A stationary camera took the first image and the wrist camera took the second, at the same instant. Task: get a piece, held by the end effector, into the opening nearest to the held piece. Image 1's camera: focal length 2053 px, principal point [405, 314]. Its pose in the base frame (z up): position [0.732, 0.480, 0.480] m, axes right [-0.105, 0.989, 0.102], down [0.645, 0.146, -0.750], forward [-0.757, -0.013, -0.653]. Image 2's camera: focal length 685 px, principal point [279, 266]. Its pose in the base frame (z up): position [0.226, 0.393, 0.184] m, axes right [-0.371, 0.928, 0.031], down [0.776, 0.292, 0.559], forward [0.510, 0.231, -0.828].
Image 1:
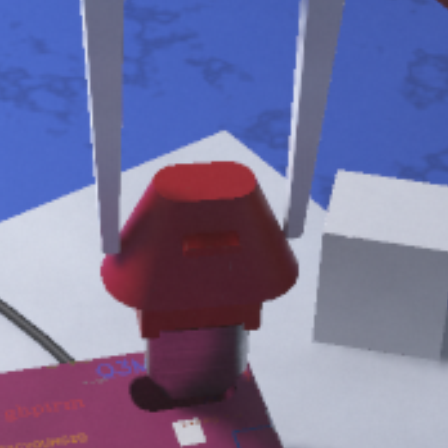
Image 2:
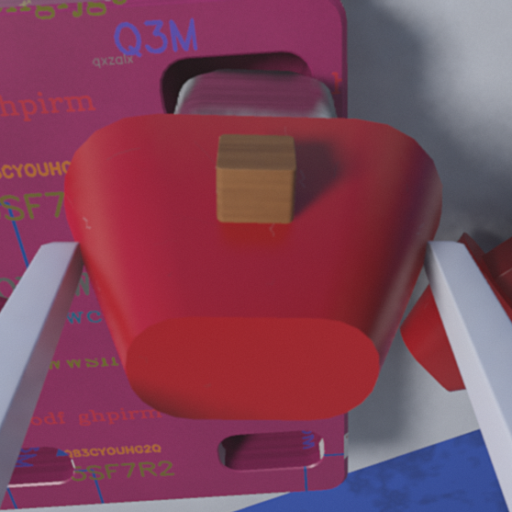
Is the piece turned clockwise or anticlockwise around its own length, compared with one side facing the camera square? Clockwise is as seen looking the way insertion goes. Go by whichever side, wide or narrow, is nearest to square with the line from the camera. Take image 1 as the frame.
anticlockwise
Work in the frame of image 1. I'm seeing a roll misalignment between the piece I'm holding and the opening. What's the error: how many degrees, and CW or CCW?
5° CW
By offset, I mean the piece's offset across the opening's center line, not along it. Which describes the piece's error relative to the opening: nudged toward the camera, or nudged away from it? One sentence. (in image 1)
It's nudged away from the camera.
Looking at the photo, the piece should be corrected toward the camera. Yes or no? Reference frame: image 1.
Yes
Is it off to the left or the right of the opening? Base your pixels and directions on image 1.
right
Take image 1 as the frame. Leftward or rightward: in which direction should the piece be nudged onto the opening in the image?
Leftward
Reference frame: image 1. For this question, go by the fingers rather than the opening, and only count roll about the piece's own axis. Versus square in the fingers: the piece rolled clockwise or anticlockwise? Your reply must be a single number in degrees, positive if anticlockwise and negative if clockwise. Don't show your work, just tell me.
-1
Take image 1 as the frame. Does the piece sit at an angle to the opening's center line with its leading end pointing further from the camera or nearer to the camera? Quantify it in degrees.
further, 2°
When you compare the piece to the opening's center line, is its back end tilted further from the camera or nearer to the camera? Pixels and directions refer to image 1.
nearer
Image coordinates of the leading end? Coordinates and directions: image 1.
[194, 385]
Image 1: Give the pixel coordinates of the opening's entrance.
[182, 387]
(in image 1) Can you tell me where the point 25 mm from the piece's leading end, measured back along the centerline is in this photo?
[197, 327]
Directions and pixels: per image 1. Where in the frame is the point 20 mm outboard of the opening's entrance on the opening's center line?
[184, 339]
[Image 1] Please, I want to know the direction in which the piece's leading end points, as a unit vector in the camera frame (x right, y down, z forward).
[-0.10, 0.72, 0.68]
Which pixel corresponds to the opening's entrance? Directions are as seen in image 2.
[238, 93]
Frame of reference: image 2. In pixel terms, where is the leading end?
[256, 93]
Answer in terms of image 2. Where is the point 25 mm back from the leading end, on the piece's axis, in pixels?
[255, 146]
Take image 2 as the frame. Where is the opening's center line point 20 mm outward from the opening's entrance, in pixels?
[236, 131]
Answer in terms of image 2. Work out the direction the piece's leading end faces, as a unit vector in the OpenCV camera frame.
[-0.02, -0.59, 0.81]
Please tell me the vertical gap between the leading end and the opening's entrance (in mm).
0 mm
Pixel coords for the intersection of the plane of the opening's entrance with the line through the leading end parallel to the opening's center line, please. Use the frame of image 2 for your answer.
[256, 92]
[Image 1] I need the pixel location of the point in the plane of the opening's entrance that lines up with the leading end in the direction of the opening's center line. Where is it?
[194, 385]
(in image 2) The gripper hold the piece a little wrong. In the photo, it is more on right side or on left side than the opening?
Right side
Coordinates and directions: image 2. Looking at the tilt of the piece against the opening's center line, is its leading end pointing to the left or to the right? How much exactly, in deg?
0°
